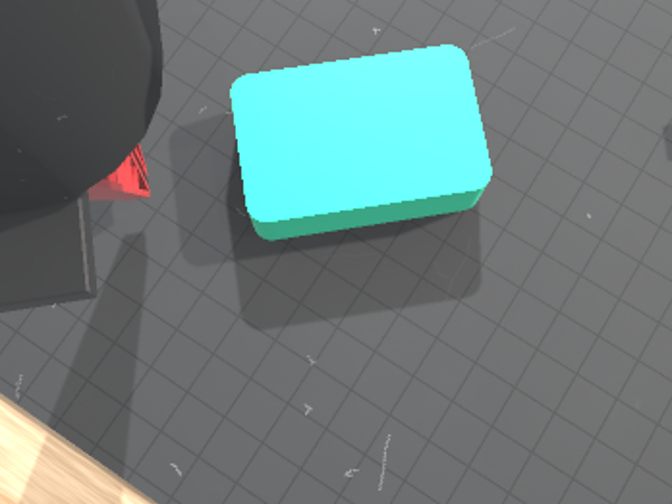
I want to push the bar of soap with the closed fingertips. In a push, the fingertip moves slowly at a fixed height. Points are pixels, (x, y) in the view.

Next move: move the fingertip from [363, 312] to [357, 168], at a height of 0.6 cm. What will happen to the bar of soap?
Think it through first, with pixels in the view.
In the view, it goes mostly up.
The center of mass is at [358, 144]. Projected to the push's height, it's at [357, 150].
The push's line passes through the center of mass.
Pushing up, through the center of mass, slides it with almost no turn.
Answer: It slides along with almost no turn.
